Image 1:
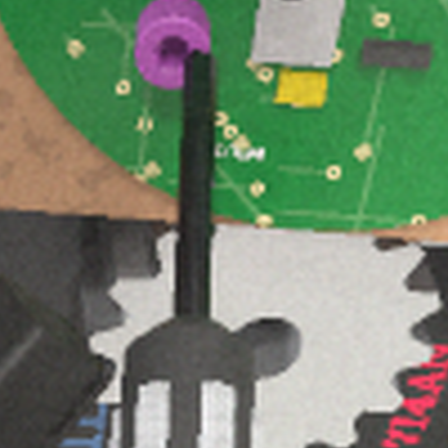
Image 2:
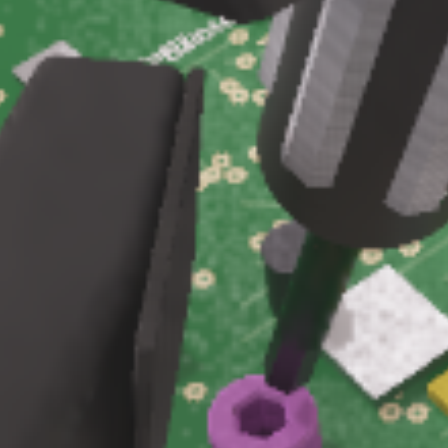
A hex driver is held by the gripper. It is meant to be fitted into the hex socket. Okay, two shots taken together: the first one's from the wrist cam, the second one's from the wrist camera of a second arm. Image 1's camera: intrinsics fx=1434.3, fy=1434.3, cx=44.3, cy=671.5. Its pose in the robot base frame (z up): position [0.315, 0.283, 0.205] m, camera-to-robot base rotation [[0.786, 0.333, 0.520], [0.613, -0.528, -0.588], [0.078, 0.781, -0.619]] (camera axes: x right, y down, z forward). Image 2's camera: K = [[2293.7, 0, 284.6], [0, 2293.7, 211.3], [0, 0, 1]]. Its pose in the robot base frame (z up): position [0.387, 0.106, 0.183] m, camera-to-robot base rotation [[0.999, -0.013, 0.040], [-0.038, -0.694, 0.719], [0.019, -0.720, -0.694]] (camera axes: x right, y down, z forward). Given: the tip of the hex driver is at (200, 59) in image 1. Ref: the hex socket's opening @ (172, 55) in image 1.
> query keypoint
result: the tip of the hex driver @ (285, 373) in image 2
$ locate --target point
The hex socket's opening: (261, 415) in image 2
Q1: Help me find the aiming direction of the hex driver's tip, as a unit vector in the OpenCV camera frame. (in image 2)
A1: [-0.13, 0.42, 0.90]

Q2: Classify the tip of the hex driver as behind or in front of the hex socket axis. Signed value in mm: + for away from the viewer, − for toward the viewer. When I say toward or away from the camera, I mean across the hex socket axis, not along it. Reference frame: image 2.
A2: 2.3

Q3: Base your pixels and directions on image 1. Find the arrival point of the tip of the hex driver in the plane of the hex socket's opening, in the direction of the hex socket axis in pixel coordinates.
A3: (200, 51)

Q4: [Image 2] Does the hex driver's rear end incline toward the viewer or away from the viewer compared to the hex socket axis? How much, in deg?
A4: toward, 18°

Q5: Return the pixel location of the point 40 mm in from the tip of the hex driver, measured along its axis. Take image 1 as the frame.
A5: (189, 352)

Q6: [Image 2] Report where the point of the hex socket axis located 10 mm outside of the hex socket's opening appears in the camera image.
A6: (248, 340)

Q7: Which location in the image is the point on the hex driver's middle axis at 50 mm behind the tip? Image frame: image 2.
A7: (390, 84)

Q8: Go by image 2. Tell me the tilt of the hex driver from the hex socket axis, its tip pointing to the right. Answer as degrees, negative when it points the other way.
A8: -10

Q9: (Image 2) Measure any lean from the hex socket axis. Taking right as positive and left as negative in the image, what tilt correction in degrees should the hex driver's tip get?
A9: 10°

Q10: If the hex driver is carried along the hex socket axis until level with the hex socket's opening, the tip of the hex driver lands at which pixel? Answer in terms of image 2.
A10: (288, 387)

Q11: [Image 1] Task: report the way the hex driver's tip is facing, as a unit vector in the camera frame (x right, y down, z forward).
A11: [0.07, -0.95, 0.32]

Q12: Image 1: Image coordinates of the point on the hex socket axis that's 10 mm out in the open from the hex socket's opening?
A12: (172, 98)

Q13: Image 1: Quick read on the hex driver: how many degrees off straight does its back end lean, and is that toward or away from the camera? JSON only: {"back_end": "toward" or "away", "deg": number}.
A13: {"back_end": "away", "deg": 20}

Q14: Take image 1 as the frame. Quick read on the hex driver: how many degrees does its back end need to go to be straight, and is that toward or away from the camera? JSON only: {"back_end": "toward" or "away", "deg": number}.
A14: {"back_end": "toward", "deg": 20}
